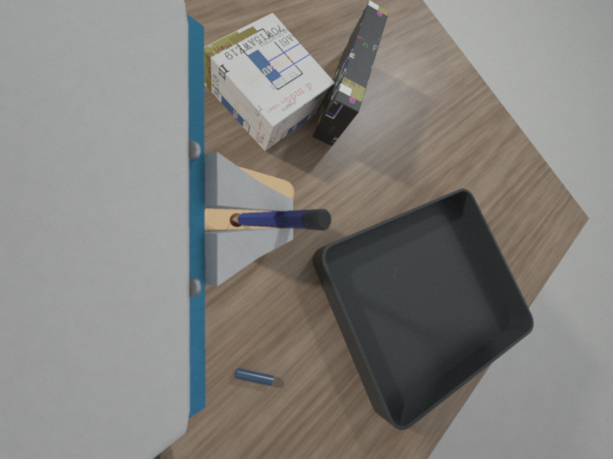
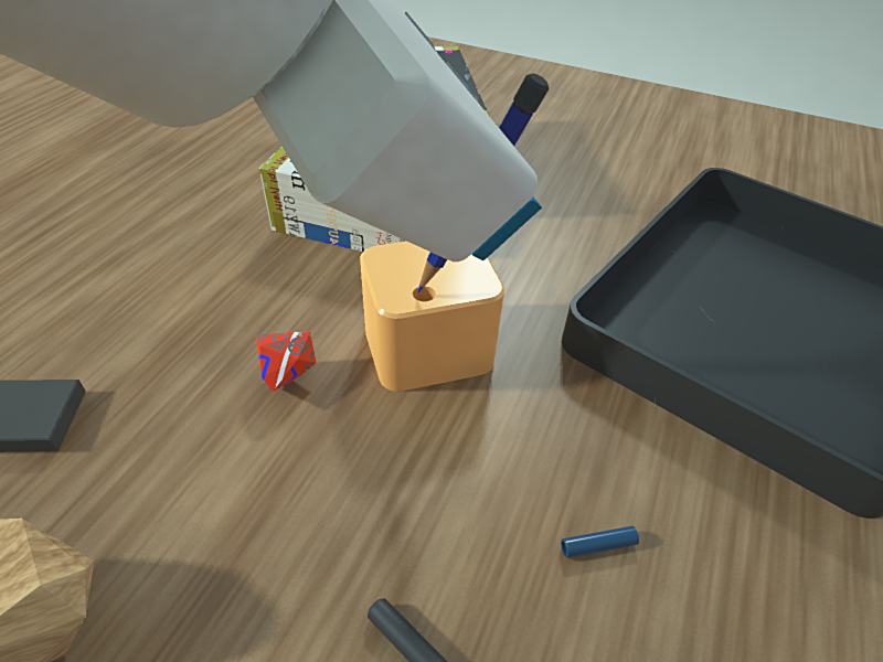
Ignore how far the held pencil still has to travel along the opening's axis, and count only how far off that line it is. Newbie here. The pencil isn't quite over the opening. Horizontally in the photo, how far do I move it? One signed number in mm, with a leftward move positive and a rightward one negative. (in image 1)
-2.8 mm
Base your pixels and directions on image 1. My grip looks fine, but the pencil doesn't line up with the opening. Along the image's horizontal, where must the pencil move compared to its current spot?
To the right of it.
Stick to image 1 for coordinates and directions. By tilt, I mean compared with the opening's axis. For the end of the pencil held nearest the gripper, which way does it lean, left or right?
right
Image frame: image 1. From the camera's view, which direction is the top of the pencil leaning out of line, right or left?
Right
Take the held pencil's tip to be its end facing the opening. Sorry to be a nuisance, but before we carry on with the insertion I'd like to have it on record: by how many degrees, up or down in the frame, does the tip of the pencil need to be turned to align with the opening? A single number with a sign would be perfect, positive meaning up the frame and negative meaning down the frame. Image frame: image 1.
-12°
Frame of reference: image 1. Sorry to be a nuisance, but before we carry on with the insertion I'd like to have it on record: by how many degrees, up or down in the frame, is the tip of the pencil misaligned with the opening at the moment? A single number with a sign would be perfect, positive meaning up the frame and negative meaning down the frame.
+12°
